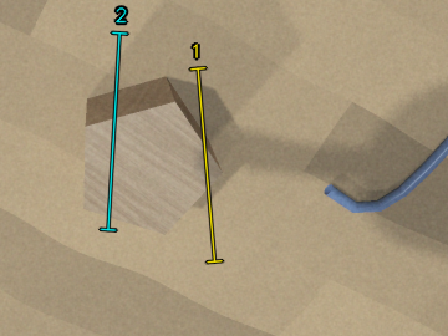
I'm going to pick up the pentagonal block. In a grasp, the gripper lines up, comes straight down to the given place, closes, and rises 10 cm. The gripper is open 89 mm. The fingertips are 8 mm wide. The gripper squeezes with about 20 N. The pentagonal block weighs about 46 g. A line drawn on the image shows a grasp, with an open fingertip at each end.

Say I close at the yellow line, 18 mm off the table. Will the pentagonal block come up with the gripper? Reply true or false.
false
